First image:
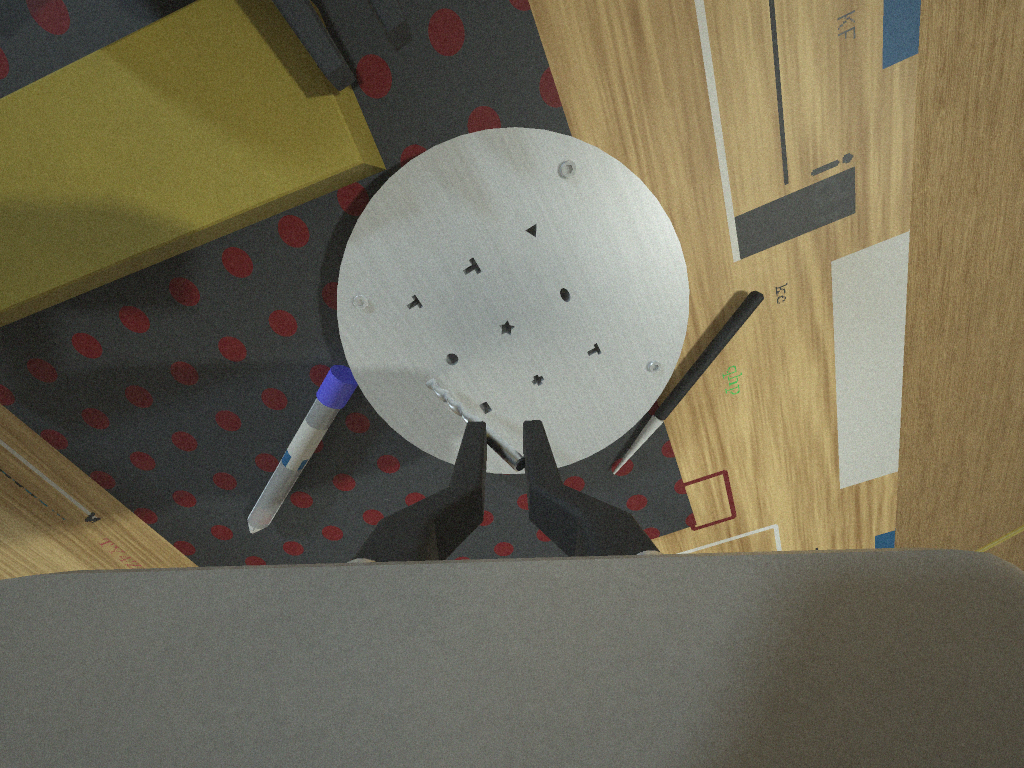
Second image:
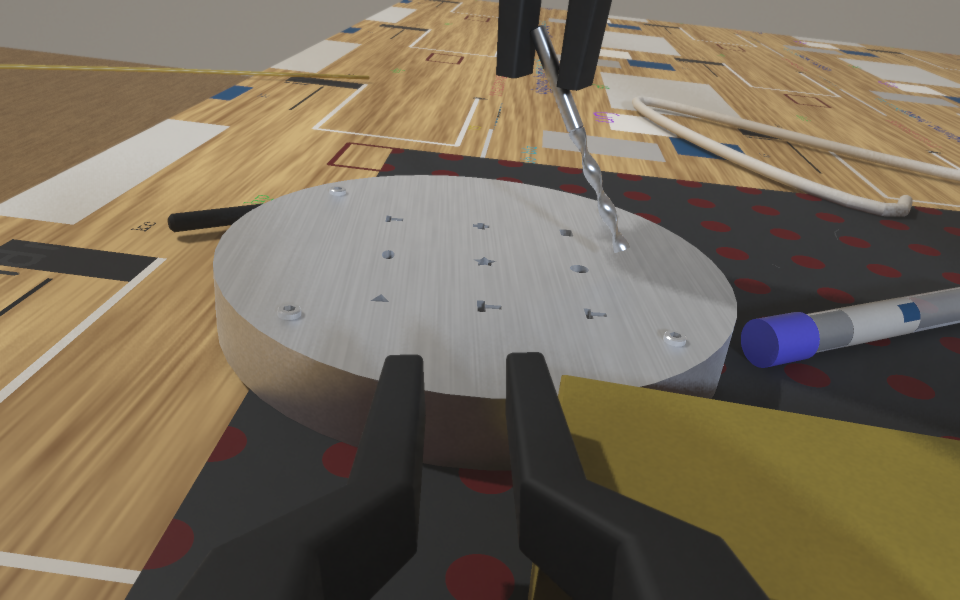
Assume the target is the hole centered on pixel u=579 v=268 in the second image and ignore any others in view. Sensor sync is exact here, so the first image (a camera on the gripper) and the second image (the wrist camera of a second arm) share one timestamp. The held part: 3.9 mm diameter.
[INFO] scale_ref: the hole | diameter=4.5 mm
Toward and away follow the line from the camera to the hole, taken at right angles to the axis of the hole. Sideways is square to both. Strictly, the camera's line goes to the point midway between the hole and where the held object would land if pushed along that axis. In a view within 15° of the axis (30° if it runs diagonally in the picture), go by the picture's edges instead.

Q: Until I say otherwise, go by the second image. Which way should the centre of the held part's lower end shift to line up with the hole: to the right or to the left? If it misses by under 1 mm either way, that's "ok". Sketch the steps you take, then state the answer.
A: Leading end at (622, 250), hole at (579, 268)
Gap along the axis ≈ 4.8 mm
Pushed straight in, it lands at (618, 268)
Its miss has a component of 38.6 px to the right
Scale that way ≈ 4.3 px/mm
Offset = 38.6 / 4.3 = 9.0 mm
=> Left

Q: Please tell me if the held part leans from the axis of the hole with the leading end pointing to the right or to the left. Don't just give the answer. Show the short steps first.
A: Leading end at (622, 250)
50 mm back along its center line: (543, 45)
If it were straight, that would be at (666, 25)
The difference has a component of 120.7 px to the left
At about 4.68 px/mm, that's 120.7 / 4.68 = 25.8 mm
Its rear end leans asin(25.8 / 50) = 31° that way, so its leading end points to the right
=> Right

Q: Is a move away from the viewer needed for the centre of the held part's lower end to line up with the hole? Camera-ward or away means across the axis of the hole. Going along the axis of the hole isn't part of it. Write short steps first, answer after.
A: The second image: leading end at (622, 250), hole at (579, 268)
The first image: leading end at (430, 382), hole at (451, 359)
Let g be the gap along the axis, d the offset away from the second image's camera, and s the offset to the right in the second image
s ≈ 9.0 mm
In the second image it looks 6.0 mm out along the axis: 0.92 g + 0.4 d - 0.01 s = 6.0
In the first image it looks 9.8 mm out along the axis: 0.38 g + 0.75 d + 0.53 s = 9.8
Solving: g = 4.7 mm, d = 4.3 mm
=> No

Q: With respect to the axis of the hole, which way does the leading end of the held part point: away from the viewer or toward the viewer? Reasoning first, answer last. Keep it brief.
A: If it were straight, the held part would be seen about 69° from end-on
It's seen about 82° from end-on
Its rear end leans 82 - 69 = 13° away from the viewer, so its leading end points toward the viewer
=> Toward
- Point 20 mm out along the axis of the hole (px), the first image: (444, 383)
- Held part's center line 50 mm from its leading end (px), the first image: (511, 457)
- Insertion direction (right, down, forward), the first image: [-0.03, -0.45, 0.89]
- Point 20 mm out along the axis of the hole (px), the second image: (593, 187)
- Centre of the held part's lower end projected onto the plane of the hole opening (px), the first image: (432, 376)
